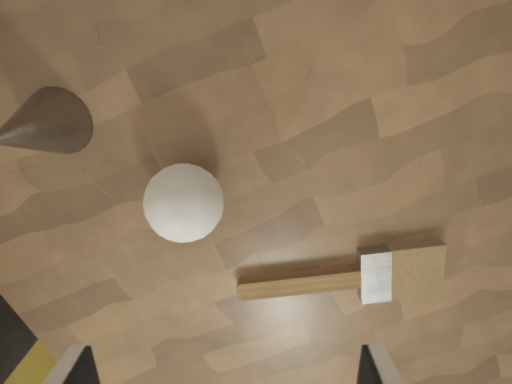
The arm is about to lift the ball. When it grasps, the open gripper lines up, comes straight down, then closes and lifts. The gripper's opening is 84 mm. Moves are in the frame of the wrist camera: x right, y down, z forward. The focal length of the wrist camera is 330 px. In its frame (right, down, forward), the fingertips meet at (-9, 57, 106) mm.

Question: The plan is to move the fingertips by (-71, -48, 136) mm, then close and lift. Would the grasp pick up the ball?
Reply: No

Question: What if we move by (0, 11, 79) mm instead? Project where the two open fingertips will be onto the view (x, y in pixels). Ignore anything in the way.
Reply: (164, 313) and (314, 312)

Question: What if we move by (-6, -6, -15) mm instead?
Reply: (48, 377) and (352, 376)
